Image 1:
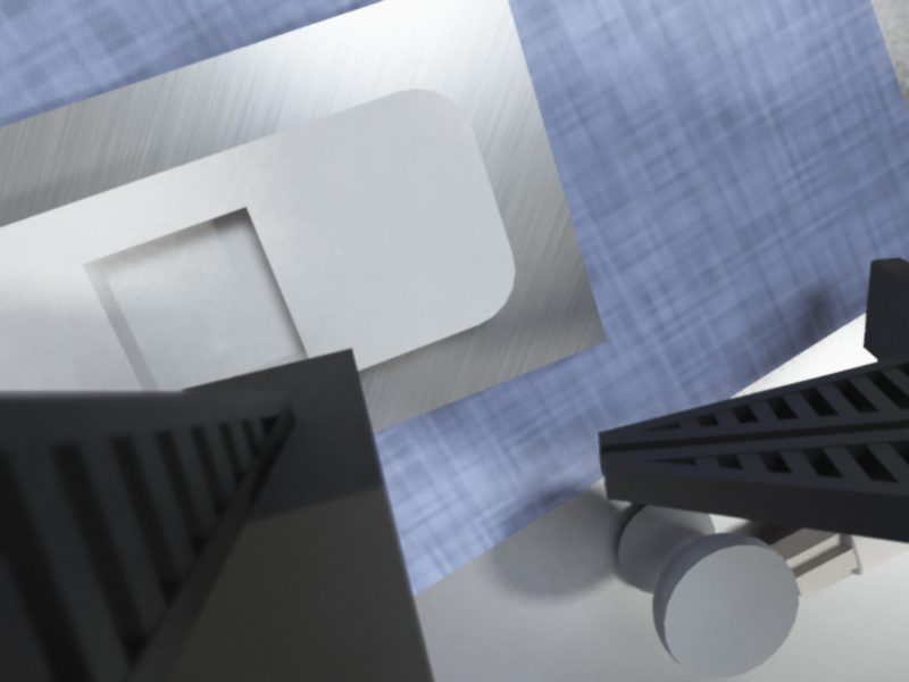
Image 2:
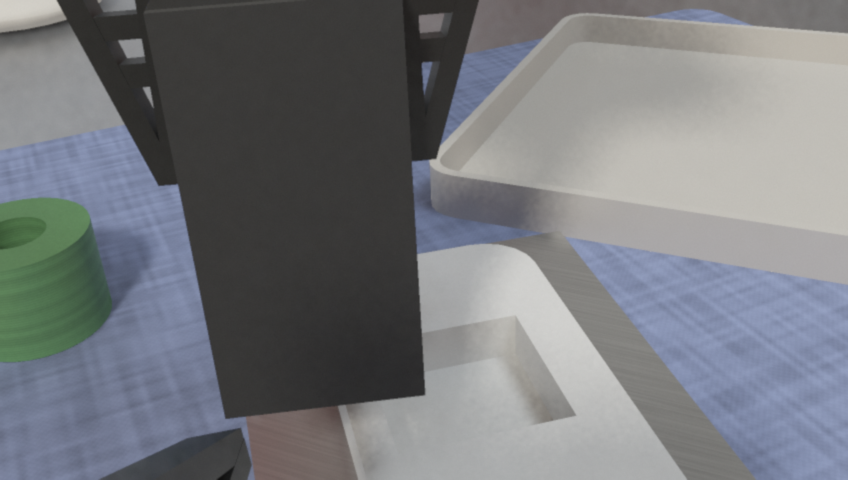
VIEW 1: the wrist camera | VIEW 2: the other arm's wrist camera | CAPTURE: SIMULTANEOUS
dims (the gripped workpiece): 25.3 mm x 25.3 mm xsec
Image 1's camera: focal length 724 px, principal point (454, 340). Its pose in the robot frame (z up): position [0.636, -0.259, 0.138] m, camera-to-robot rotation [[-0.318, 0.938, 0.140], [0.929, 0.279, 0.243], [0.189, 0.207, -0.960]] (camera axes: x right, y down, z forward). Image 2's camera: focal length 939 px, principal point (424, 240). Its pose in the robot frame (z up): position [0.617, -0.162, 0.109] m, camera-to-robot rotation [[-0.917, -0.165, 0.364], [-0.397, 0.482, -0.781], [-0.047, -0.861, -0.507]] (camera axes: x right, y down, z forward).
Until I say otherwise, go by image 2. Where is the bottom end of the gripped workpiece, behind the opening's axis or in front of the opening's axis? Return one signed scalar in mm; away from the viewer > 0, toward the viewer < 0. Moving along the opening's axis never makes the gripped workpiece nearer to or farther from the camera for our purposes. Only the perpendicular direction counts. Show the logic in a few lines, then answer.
Image 2: leading end at (323, 348), opening at (462, 378)
Image 1: leading end at (290, 445), opening at (200, 313)
Let g be the gap along the axis, d the offset away from image 2's camera, and s the offset to the right in image 2
s ≈ -20.1 mm
In image 2 it looks 4.6 mm out along the axis: 0.78 g + 0.63 d + 0.05 s = 4.6
In image 1 it looks 22.8 mm across the axis (right is positive): -0.63 d - 0.78 s = 22.8
Solving: g = 16.3 mm, d = -11.3 mm
Answer: -11.3
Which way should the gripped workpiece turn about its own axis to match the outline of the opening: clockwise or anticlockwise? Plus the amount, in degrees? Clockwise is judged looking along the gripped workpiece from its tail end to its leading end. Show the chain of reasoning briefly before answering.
Across its leading end, its midline runs from (230, 359) to (414, 338)
Matched to the opening, that would run from (230, 366) to (412, 331)
So it's rolled about 7° clockwise
Answer: Anticlockwise, 7°
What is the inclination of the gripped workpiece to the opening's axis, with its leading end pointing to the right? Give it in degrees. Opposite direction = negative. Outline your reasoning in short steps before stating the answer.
Leading end at (323, 348)
30 mm back along its center line: (298, 150)
If it were straight, that would be at (298, 150)
The difference has a component of 0.0 px to the left
At about 8.26 px/mm, that's 0.0 / 8.26 = 0.0 mm
Its tail end leans asin(0.0 / 30) = 0° that way
Answer: 0
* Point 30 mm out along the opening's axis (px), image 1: (164, 353)
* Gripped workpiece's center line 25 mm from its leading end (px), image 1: (284, 517)
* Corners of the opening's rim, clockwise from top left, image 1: (81, 264), (246, 206), (308, 357), (155, 416)
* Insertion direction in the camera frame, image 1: [-0.19, -0.21, 0.96]
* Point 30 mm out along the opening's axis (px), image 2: (456, 211)
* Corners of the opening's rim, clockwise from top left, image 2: (361, 344), (515, 315), (576, 415), (398, 454)
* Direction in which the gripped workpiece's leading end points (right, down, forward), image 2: [0.05, 0.86, 0.51]
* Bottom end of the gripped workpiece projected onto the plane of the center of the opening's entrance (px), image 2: (334, 438)
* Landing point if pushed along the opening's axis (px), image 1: (293, 412)
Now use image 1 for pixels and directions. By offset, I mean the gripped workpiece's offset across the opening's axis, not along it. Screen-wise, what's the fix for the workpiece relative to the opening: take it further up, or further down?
Take it further up on the screen.
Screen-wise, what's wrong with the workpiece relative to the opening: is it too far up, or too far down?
It's too far down on the screen.
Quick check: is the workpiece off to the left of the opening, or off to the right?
It's off to the right.
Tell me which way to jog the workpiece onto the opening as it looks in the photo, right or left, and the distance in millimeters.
Left, 14.2 millimeters
